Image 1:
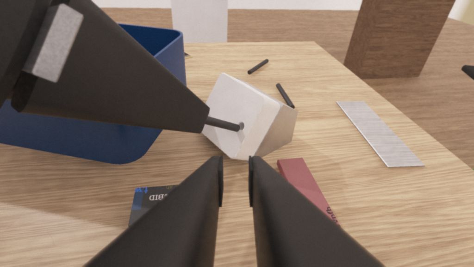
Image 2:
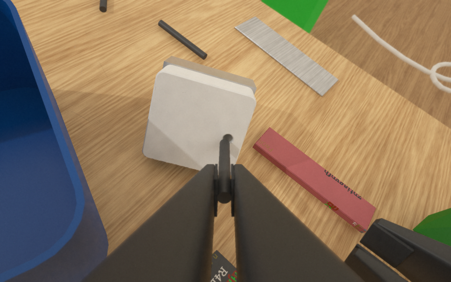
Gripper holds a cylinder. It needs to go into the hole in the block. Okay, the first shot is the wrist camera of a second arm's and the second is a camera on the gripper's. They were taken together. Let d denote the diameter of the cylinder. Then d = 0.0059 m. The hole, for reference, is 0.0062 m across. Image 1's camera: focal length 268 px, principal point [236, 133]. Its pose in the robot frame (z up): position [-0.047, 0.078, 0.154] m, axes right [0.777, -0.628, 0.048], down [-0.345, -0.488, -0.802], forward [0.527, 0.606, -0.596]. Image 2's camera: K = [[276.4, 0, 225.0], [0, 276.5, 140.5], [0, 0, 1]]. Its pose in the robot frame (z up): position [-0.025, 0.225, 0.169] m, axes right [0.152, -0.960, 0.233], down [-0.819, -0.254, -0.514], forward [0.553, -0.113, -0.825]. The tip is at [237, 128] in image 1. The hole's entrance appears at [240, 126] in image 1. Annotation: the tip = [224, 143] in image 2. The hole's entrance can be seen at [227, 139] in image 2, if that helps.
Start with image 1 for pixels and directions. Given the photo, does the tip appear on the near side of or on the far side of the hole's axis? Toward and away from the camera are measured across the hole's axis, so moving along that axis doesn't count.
Far side

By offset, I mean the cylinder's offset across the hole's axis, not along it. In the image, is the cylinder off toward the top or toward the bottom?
Bottom

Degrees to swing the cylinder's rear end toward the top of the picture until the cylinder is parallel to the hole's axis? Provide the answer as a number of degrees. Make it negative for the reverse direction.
0
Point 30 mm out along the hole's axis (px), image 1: [214, 119]
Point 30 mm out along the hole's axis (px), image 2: [228, 163]
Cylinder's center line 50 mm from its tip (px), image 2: [224, 191]
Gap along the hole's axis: 1.4 mm
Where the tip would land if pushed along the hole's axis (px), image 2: [224, 142]
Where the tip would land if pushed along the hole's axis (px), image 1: [238, 128]

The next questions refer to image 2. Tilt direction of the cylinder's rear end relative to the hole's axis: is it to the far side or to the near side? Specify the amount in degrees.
0 deg

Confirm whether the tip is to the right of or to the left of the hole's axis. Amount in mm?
Left, 1.9 mm

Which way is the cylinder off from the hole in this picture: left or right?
left
